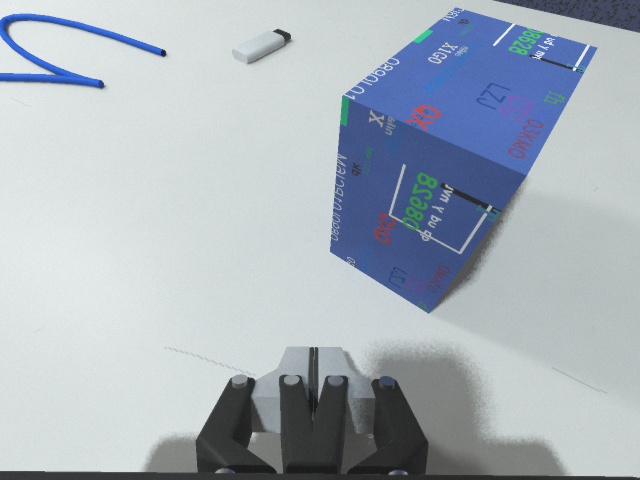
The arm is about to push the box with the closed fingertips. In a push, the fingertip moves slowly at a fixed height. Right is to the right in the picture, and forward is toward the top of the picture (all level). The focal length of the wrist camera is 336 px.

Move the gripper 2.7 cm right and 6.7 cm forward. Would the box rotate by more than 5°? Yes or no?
Yes

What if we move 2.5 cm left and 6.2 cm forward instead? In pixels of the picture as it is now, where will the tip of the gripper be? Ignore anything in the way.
(262, 227)

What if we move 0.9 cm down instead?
(313, 367)
